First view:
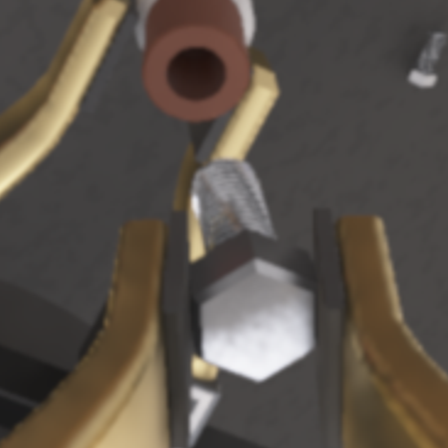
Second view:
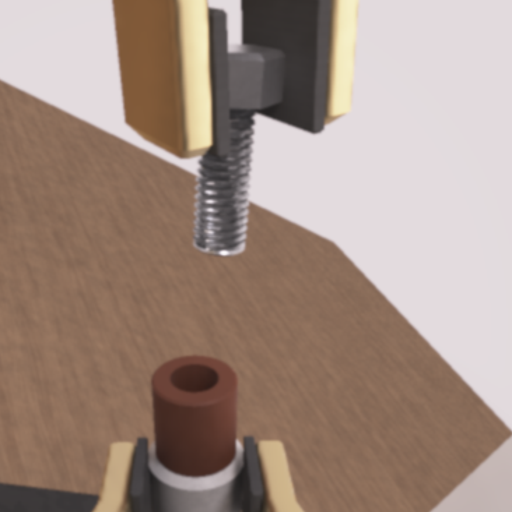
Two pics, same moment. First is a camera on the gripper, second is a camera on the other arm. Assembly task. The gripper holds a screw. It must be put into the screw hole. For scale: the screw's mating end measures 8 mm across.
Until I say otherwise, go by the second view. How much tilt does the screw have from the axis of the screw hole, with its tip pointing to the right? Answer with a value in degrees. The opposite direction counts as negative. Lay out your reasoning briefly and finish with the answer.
Tip at (218, 247)
20 mm back along its center line: (228, 110)
If it were straight, that would be at (219, 111)
The difference has a component of 8.9 px to the right
At about 7.38 px/mm, that's 8.9 / 7.38 = 1.2 mm
Its tail end leans asin(1.2 / 20) = 3° that way, so its tip points to the left
=> -3

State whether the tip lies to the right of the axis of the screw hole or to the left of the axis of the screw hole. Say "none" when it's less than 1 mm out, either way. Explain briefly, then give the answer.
Tip at (218, 247), screw hole at (194, 377)
Gap along the axis ≈ 24.9 mm
Pushed straight in, it lands at (218, 381)
Its miss has a component of 23.7 px to the right
Scale that way ≈ 5.89 px/mm
Offset = 23.7 / 5.89 = 4.0 mm
=> right

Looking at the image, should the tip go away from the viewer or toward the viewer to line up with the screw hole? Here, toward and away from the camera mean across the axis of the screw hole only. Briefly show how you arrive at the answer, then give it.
The second view: tip at (218, 247), screw hole at (194, 377)
The first view: tip at (224, 185), screw hole at (196, 73)
Let g be the gap along the axis, d the offset away from the second view's camera, and s the offset to the right in the second view
s ≈ 4.0 mm
In the second view it looks 19.6 mm out along the axis: 0.82 g + 0.58 d - 0.01 s = 19.6
In the first view it looks 13.3 mm out along the axis: 0.42 g - 0.78 d + 0.46 s = 13.3
Solving: g = 24.9 mm, d = -1.3 mm
=> away
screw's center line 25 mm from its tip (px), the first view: (254, 308)
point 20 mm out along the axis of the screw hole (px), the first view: (199, 143)
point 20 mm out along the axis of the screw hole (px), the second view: (192, 272)
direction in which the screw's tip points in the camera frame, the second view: [-0.03, 0.88, 0.47]
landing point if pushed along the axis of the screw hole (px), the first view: (217, 93)

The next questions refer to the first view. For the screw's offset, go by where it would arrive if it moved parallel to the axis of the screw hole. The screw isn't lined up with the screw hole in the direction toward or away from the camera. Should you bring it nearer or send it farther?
Nearer

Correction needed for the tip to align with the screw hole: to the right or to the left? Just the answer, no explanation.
left

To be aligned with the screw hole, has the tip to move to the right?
no
